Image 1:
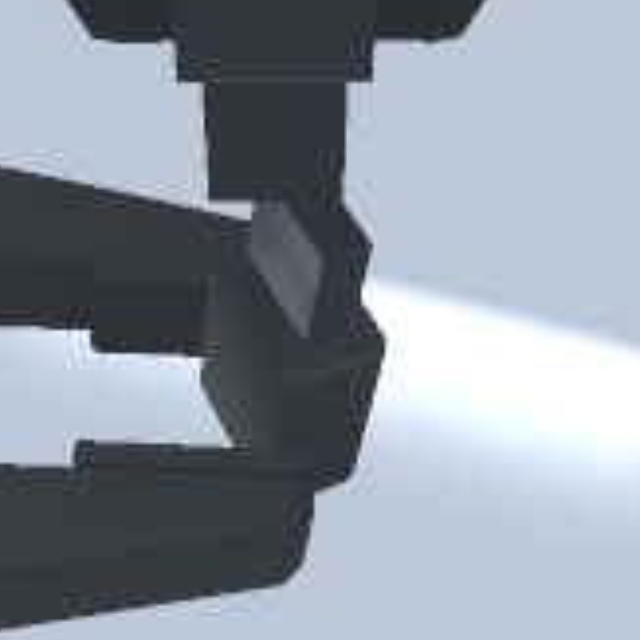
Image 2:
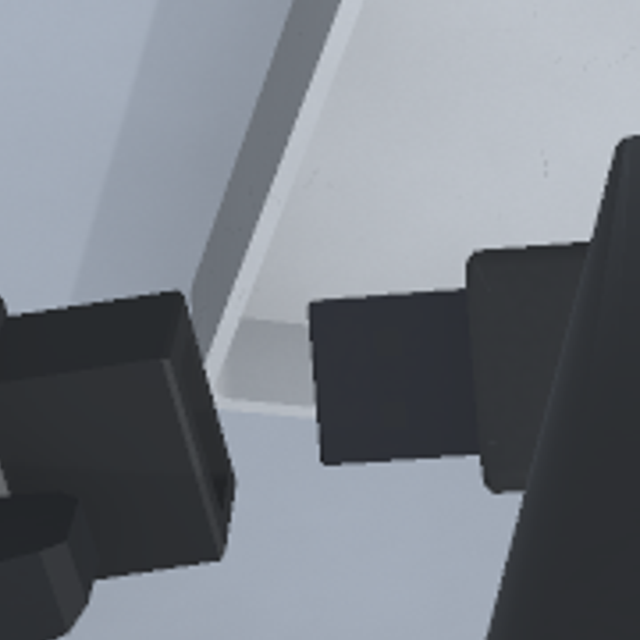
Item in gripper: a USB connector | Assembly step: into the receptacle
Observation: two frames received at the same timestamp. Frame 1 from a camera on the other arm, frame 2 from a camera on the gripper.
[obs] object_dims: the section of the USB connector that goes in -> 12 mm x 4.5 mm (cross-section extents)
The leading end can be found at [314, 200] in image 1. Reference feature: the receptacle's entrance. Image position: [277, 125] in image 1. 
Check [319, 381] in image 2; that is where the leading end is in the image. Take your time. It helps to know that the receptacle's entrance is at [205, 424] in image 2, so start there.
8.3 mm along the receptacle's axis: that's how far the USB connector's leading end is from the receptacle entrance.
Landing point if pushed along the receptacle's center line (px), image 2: [208, 399]
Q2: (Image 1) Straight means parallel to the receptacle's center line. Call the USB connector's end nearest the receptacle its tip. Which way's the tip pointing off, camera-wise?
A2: Toward the camera.
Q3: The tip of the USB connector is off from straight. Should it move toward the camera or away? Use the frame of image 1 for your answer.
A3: away
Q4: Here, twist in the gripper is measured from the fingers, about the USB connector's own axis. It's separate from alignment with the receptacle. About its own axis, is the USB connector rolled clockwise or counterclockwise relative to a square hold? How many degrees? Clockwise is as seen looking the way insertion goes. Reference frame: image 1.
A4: Clockwise, 27.2 deg
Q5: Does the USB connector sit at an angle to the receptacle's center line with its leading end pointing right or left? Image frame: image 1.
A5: Right
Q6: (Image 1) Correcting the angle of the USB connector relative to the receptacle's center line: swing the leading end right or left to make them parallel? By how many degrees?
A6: Left, 5.9 deg
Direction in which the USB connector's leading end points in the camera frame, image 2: [-1.00, 0.08, 0.06]
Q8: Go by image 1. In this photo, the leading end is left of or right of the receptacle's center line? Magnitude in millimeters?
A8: Right, 3.0 mm
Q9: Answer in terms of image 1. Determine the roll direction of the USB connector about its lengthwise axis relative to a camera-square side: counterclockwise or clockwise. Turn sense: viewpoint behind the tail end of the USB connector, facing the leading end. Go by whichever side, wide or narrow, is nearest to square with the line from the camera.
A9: Clockwise
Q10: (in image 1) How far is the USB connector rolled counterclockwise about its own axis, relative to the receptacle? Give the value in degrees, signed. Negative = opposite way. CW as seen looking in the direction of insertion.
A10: -27.2
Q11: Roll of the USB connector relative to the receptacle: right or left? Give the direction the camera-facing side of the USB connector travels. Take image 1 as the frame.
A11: Right
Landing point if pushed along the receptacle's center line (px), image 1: [316, 127]
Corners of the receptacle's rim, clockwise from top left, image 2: [188, 332], [228, 475], [221, 515], [179, 368]
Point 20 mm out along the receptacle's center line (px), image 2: [479, 382]
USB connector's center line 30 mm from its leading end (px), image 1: [279, 404]
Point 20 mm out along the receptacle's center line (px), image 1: [278, 290]
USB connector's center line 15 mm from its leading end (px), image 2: [522, 366]
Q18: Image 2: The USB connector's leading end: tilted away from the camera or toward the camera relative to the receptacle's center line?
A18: Away
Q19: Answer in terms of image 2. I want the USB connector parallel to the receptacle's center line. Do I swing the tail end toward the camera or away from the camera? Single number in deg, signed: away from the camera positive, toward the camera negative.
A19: 4.2
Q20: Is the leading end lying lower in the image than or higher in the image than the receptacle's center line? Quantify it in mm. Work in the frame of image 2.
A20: Higher, 1.8 mm
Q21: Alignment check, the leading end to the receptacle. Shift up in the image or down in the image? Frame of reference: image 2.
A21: Down
